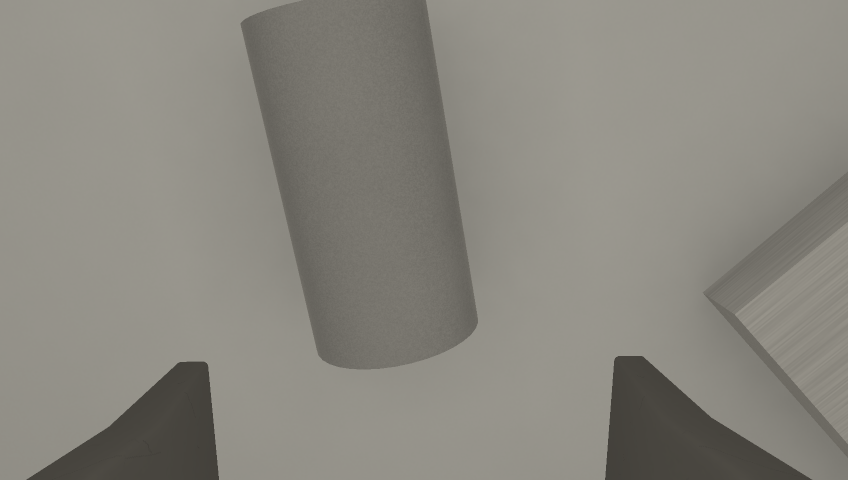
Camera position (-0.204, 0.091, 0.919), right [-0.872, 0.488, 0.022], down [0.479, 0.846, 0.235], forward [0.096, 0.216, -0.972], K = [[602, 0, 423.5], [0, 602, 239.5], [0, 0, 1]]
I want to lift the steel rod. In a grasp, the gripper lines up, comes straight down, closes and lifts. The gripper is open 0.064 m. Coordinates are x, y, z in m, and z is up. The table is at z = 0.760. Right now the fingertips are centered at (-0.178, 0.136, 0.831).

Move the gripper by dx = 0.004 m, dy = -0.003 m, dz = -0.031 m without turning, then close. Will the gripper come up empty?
Yes.

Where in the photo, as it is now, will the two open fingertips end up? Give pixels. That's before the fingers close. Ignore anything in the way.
(238, 347) and (539, 343)

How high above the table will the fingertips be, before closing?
0.039 m

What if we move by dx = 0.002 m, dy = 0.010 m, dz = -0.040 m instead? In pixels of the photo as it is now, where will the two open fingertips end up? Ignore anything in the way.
(287, 372) and (566, 368)

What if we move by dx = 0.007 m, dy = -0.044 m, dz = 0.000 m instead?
(3, 214) and (441, 211)

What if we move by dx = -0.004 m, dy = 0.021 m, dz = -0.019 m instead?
(324, 451) and (643, 446)
